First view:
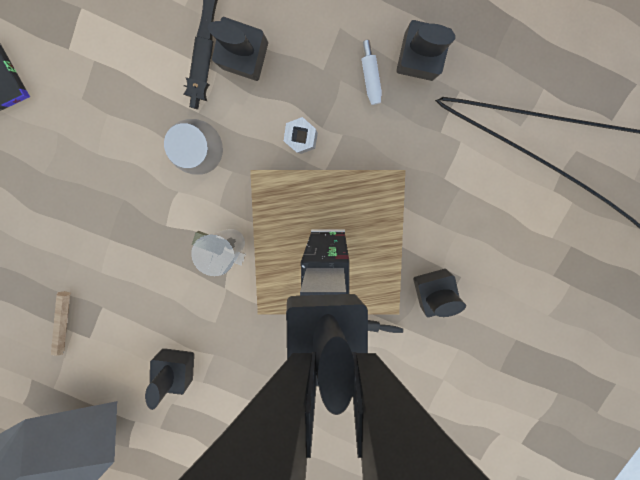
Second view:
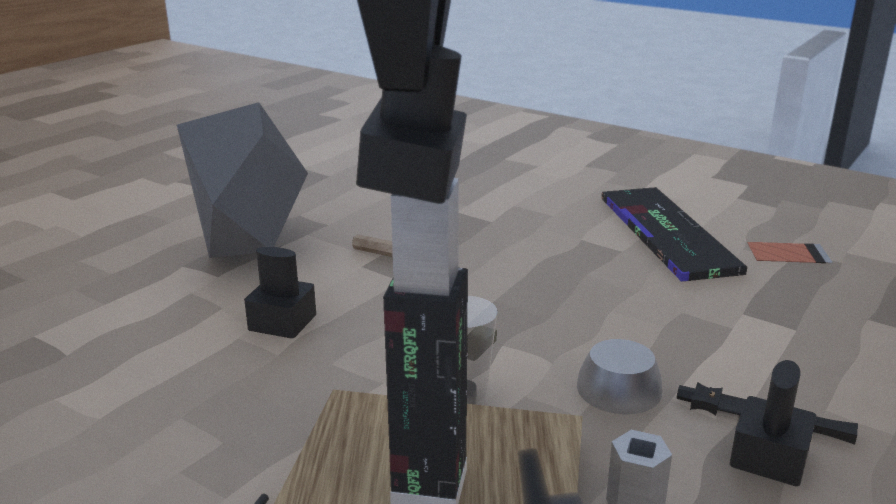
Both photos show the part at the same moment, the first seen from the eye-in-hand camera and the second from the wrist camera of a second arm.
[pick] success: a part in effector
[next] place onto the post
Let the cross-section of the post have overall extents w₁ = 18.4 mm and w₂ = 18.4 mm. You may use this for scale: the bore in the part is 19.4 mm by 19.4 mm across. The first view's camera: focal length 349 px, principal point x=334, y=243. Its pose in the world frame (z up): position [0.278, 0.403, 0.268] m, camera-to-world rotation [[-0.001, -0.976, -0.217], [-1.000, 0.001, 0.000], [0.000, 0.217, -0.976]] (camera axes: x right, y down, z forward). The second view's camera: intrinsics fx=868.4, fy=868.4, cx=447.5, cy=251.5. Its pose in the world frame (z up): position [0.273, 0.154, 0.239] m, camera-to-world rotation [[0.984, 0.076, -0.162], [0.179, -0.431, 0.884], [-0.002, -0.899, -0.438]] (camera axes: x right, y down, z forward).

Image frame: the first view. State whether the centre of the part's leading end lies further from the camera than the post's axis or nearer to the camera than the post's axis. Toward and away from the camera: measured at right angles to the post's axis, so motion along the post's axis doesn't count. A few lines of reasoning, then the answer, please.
The first view: leading end at x=323, y=329, post at x=323, y=313
The second view: leading end at x=409, y=174, post at x=425, y=186
Let g be the gap along the axis, d the offset away from the first view's camera, and s the offset to the right in the first view
s ≈ 0.4 mm
In the first view it looks 6.3 mm out along the axis: 0.41 g + 0.91 d = 6.3
In the second view it looks 3.9 mm out along the axis: 0.93 g + 0.1 d - 0.35 s = 3.9
Solving: g = 3.8 mm, d = 5.2 mm
Final answer: Further
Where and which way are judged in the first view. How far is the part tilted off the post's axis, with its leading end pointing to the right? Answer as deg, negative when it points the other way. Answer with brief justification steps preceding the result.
Leading end at x=323, y=329
30 mm back along its center line: x=331, y=358
If it were straight, that would be at x=320, y=373
The difference has a component of 10.6 px to the right
At about 3.19 px/mm, that's 10.6 / 3.19 = 3.3 mm
Its rear end leans asin(3.3 / 30) = 6° that way, so its leading end points to the left
Final answer: -6
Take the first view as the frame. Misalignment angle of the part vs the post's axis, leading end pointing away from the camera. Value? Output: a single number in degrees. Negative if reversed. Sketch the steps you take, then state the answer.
Leading end at x=323, y=329
30 mm back along its center line: x=331, y=358
If it were straight, that would be at x=320, y=373
The difference has a component of 14.2 px nearer to the camera
At about 2.87 px/mm, that's 14.2 / 2.87 = 4.9 mm
Its rear end leans asin(4.9 / 30) = 9° that way, so its leading end points further from the camera
Final answer: 9
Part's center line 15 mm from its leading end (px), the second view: x=414, y=132
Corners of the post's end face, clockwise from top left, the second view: x=403, y=174, x=458, y=178, x=448, y=199, x=390, y=195
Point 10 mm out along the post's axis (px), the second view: x=425, y=157
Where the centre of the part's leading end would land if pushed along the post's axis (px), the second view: x=409, y=185
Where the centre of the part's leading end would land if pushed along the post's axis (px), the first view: x=323, y=325
